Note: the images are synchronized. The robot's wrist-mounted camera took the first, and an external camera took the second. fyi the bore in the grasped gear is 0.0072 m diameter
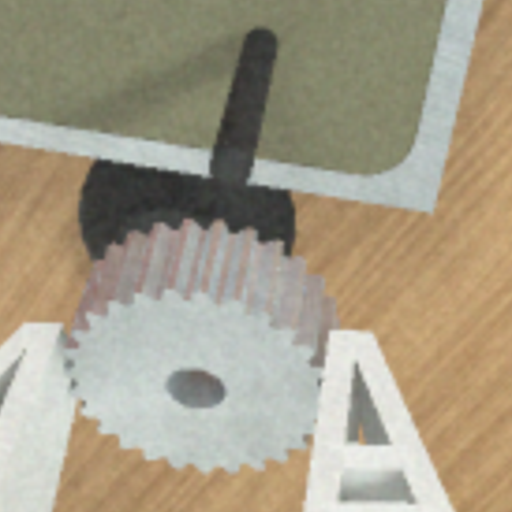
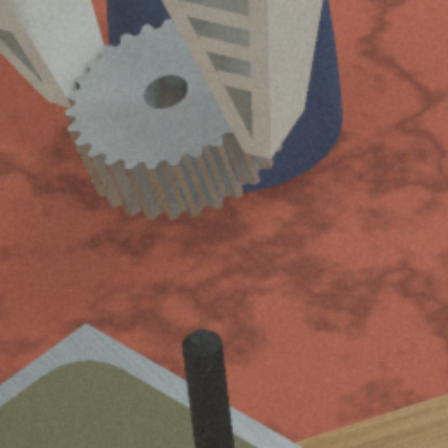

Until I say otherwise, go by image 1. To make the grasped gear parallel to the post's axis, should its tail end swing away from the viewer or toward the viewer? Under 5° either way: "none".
toward
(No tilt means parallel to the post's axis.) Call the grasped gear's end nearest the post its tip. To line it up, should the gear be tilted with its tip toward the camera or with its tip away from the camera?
Tilt it 13° with its tip away from the camera.
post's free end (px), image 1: (229,172)
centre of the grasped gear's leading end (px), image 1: (211,317)
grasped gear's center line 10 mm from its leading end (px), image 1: (198,375)
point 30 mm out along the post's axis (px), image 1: (207,267)
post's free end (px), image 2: (201,336)
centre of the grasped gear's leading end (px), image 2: (186,143)
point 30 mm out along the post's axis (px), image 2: (184,199)
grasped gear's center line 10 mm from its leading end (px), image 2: (169,101)
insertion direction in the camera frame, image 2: [-0.01, 0.77, 0.63]
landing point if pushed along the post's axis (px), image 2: (210,340)
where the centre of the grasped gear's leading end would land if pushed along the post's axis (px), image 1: (242,172)
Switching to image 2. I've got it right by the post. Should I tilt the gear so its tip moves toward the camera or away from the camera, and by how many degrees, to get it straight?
Tip toward the camera, 8°
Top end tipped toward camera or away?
toward
